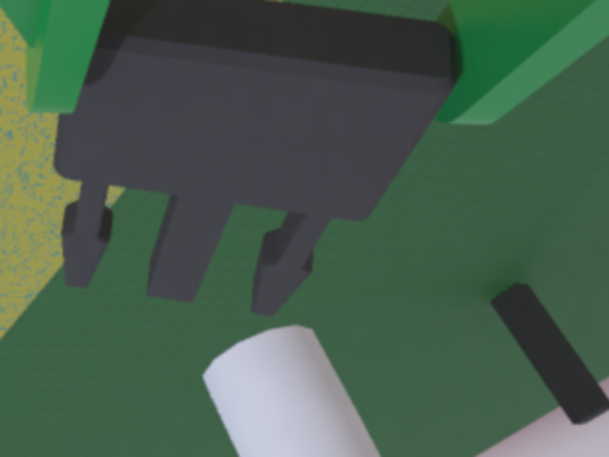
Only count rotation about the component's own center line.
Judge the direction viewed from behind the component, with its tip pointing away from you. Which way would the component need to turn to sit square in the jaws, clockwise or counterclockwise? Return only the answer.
counterclockwise

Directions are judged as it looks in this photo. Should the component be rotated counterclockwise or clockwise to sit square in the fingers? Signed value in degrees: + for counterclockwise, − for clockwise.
10

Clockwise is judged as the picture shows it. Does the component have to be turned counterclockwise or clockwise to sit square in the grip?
counterclockwise
